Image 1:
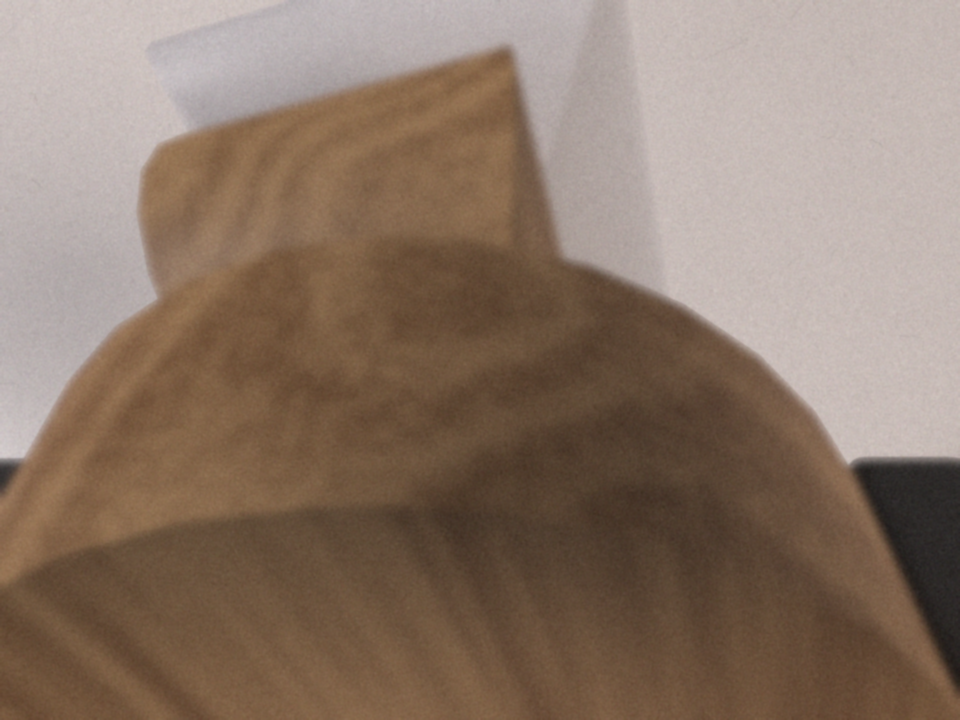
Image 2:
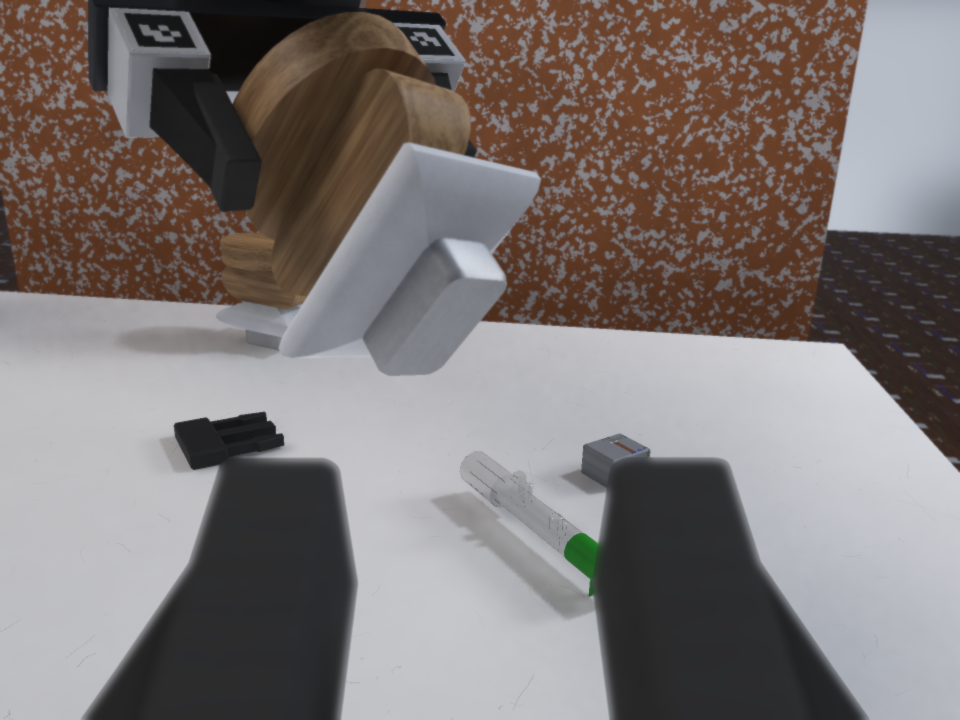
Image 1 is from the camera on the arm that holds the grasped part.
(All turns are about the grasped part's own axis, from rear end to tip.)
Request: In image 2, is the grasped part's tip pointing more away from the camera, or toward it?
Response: Toward
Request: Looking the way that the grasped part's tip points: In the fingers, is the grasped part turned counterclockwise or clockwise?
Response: Counterclockwise
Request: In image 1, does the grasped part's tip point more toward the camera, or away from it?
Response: Away
